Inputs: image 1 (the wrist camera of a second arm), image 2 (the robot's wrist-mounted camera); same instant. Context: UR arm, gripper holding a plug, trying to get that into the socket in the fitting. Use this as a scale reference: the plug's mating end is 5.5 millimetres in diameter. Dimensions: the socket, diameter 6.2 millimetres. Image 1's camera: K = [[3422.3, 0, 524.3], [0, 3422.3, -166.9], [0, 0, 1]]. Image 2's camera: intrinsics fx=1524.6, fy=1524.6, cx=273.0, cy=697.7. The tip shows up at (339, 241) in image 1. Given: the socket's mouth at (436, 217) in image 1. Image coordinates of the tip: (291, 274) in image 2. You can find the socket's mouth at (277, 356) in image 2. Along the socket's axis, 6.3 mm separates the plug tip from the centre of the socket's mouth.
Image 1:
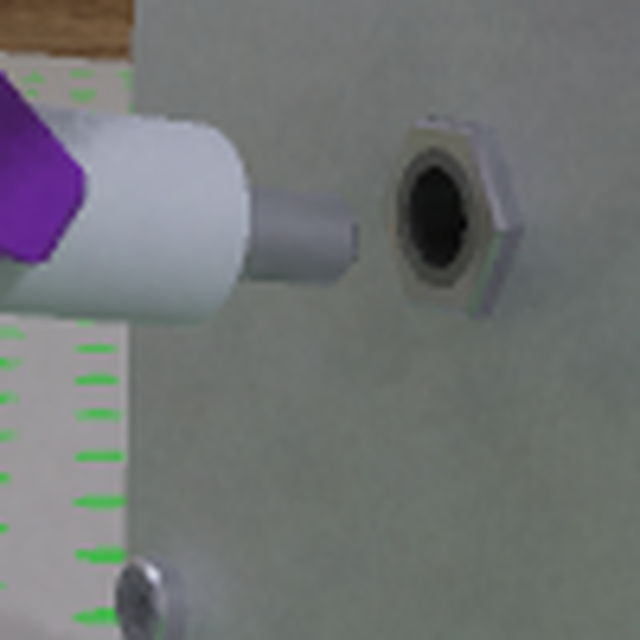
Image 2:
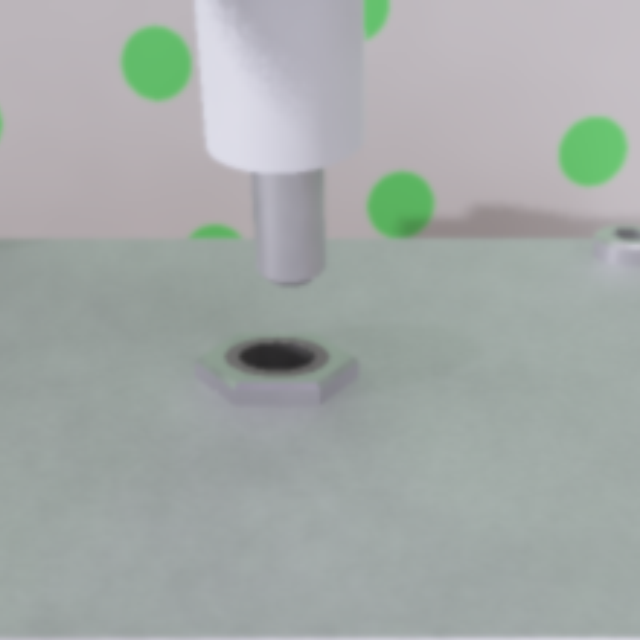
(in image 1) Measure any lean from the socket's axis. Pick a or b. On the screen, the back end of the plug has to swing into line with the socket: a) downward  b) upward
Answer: a
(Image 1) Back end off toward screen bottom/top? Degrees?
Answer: Toward screen top, 8°
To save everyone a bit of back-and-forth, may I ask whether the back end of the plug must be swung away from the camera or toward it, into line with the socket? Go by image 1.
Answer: Away
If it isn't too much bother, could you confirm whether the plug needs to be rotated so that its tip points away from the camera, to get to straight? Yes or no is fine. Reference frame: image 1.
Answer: No
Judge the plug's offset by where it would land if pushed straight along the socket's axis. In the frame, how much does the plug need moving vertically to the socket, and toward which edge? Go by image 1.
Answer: 1 mm, toward the top edge
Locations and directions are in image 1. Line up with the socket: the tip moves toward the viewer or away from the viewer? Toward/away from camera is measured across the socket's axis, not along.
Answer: toward
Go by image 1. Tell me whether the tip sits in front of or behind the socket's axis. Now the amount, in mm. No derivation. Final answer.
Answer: 1 mm behind
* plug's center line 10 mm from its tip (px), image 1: (203, 227)
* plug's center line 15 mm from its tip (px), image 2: (283, 84)
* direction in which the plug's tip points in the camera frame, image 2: [0.05, 0.73, 0.68]
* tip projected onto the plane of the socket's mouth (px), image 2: (291, 351)
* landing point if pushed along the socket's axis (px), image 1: (425, 235)
